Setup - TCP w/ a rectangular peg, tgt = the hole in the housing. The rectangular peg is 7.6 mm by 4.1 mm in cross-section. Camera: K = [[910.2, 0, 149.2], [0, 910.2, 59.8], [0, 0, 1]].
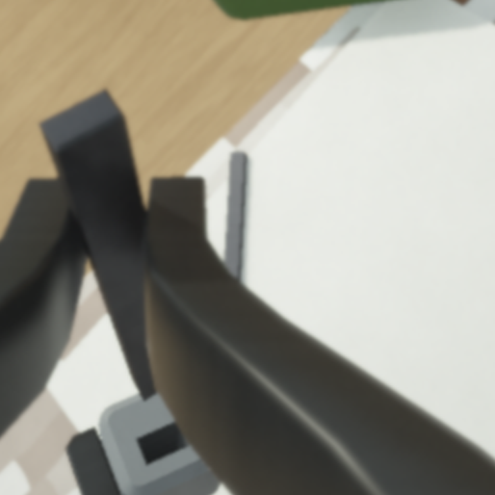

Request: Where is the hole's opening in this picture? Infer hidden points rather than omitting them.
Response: [162, 442]
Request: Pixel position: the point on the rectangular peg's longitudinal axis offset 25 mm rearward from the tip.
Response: [141, 325]
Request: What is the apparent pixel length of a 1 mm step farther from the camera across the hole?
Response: 5.7
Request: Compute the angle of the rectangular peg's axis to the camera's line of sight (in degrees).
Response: 18
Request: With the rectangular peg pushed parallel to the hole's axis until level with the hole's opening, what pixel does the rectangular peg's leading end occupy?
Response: [159, 422]
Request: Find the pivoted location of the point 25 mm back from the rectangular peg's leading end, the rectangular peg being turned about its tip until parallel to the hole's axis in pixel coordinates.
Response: [154, 318]
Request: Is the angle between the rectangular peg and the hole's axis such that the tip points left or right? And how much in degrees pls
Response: 4° right
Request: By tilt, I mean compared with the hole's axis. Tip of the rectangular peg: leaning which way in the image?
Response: Right
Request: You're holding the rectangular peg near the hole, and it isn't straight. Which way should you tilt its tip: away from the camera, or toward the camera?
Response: toward
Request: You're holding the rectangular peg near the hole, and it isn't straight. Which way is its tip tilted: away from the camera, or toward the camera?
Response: away
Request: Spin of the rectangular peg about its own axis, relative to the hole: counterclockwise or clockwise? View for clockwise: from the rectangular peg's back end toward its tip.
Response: counterclockwise
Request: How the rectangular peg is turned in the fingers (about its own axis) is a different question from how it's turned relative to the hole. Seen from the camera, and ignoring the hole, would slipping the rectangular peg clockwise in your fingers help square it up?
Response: Yes
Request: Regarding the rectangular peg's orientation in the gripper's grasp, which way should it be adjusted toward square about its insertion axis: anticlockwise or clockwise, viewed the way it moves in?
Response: Clockwise
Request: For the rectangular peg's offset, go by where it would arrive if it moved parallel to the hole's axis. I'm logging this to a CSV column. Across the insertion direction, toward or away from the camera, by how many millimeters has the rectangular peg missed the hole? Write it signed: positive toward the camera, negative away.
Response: -3.6
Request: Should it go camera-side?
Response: Yes.
